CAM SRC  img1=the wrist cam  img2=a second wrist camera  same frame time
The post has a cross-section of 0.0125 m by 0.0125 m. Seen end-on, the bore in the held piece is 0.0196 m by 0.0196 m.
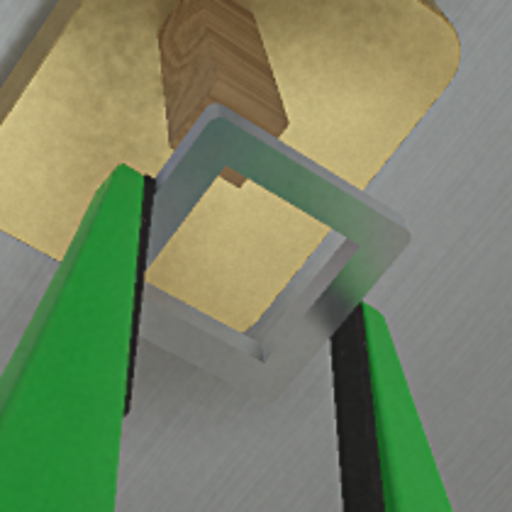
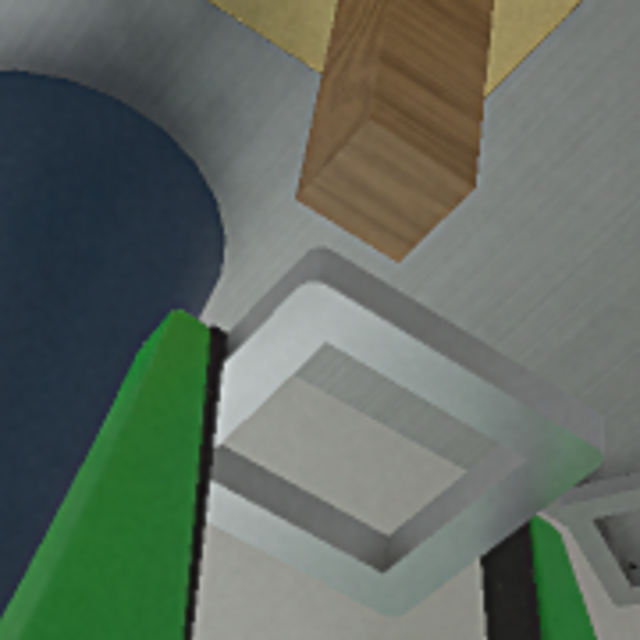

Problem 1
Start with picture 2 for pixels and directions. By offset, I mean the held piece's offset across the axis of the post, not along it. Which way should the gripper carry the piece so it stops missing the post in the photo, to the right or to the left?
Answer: It should carry it to the left.

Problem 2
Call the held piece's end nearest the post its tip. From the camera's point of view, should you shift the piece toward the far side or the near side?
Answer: The far side

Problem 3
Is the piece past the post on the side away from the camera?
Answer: No

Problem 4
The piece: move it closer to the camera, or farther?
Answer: Farther
